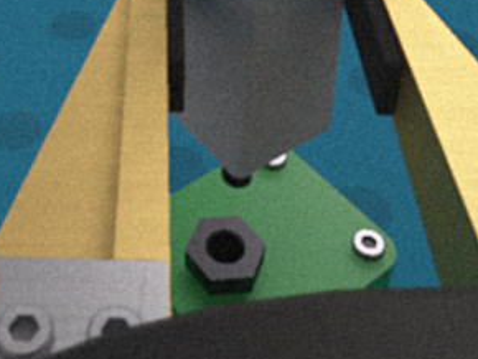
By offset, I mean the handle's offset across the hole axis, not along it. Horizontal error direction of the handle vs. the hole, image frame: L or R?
R

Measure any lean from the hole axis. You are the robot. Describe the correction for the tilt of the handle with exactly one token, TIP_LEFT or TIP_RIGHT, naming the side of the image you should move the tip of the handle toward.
TIP_RIGHT

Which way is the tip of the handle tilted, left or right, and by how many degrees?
Left, 2 degrees
